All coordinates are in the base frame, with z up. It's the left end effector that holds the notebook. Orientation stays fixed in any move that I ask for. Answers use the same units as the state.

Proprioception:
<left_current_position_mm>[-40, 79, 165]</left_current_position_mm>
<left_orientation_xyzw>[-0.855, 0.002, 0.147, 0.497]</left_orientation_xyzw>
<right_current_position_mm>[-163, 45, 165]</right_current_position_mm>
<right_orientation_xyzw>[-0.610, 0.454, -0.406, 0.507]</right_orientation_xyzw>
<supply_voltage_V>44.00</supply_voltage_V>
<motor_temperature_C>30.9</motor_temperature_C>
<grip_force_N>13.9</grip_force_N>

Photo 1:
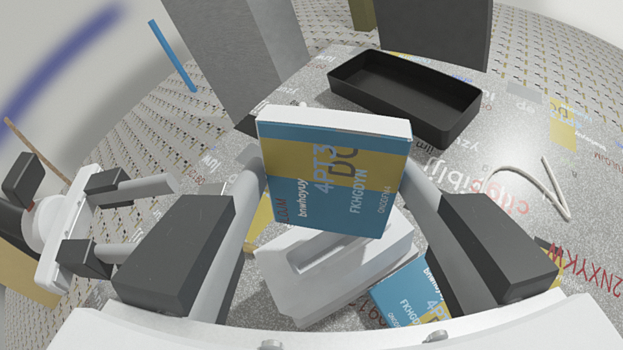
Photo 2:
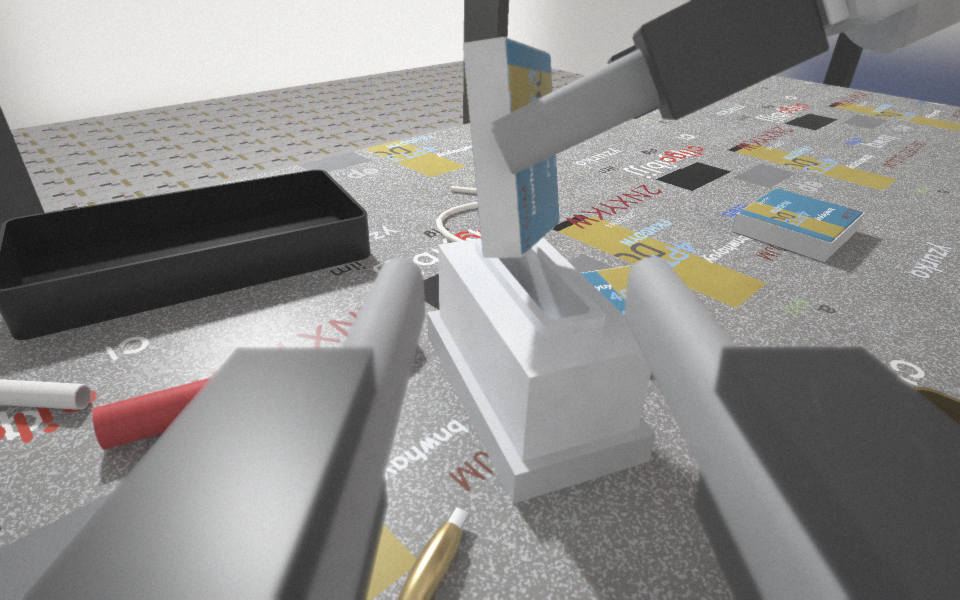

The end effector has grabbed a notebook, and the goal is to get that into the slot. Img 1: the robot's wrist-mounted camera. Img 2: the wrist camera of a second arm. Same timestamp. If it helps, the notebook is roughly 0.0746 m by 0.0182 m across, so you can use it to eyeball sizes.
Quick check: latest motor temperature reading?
30.9 C
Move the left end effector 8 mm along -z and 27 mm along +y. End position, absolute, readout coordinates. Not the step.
[-40, 106, 157]
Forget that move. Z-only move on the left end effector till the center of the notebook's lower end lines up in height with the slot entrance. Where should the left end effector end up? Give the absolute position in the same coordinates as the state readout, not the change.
[-40, 79, 147]
